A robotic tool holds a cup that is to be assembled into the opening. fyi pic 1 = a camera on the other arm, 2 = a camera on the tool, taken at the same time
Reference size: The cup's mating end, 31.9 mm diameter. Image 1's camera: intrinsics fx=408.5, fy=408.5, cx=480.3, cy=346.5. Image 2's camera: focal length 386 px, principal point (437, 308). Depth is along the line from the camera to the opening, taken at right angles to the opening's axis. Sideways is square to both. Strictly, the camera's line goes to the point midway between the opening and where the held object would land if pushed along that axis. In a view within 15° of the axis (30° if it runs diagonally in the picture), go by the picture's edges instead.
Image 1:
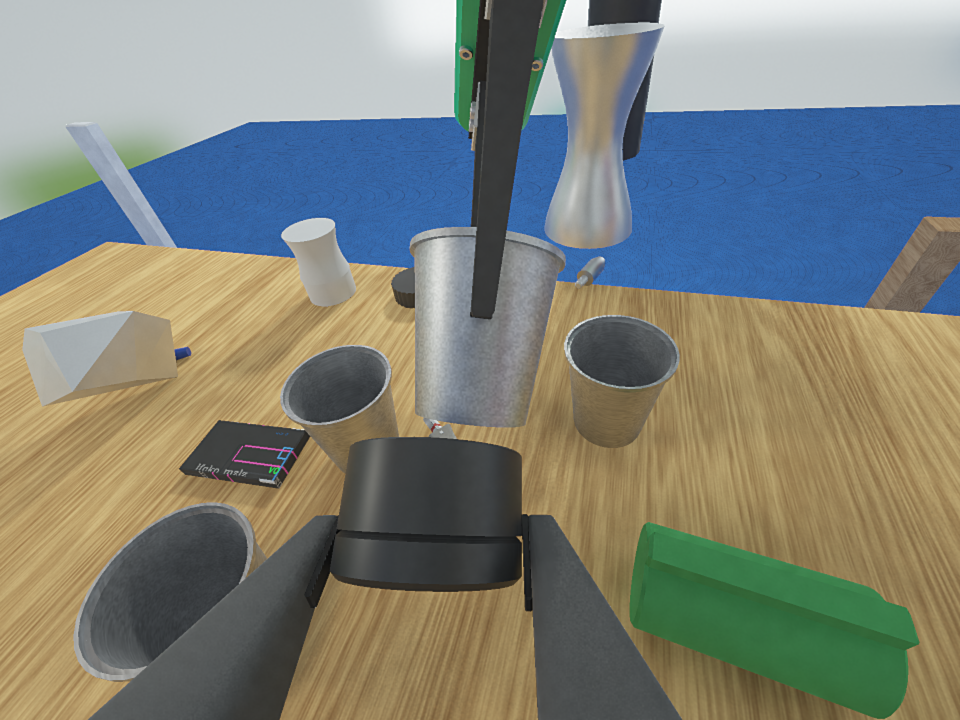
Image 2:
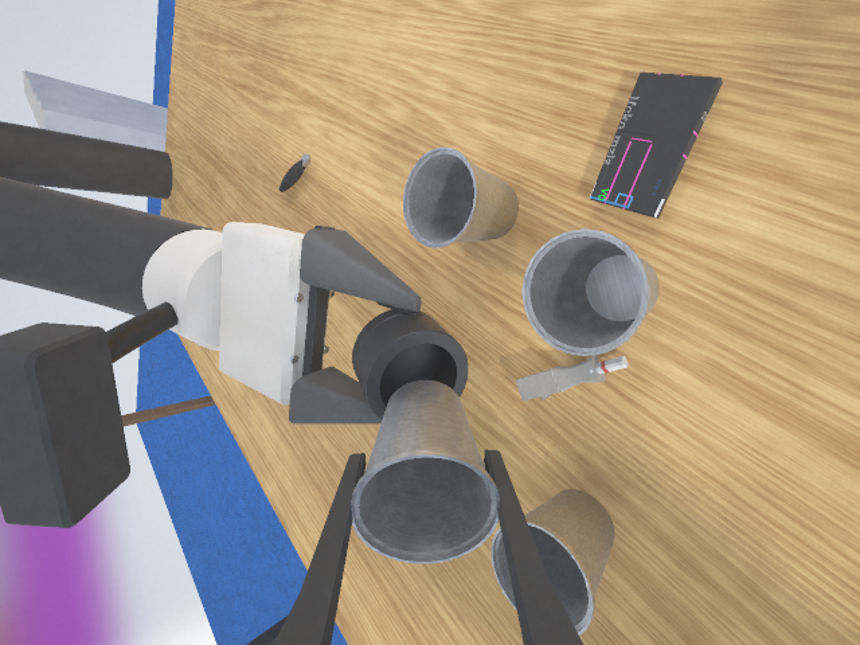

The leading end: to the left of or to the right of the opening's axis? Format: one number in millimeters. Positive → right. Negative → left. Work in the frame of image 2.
-5.7

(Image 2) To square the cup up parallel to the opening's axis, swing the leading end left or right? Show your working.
Leading end at (424, 412)
30 mm back along its center line: (425, 467)
If it were straight, that would be at (455, 460)
The difference has a component of 28.7 px left
At about 2.94 px/mm, that's 28.7 / 2.94 = 9.8 mm
Its rear end leans asin(9.8 / 30) = 19° that way, so its leading end points right
Final answer: left

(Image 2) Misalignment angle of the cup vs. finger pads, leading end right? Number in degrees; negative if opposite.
0

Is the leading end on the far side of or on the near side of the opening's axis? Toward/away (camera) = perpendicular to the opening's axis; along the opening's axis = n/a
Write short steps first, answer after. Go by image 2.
Image 2: leading end at (424, 412), opening at (420, 381)
Image 1: leading end at (470, 417), opening at (437, 453)
Let g be the gap along the axis, d the offset away from image 2's camera, and s the offset to the right in image 2
s ≈ -5.7 mm
In image 2 it looks 11.6 mm out along the axis: 0.59 g + 0.81 d + 0.02 s = 11.6
In image 1 it looks 10.4 mm out along the axis: 0.99 g - 0.07 d - 0.13 s = 10.4
Solving: g = 10.3 mm, d = 7.0 mm
Final answer: far side
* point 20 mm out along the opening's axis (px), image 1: (442, 385)
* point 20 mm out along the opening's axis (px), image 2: (437, 406)
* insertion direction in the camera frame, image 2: [-0.38, -0.32, 0.86]
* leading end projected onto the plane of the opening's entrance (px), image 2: (416, 399)
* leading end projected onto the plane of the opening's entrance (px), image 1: (468, 453)
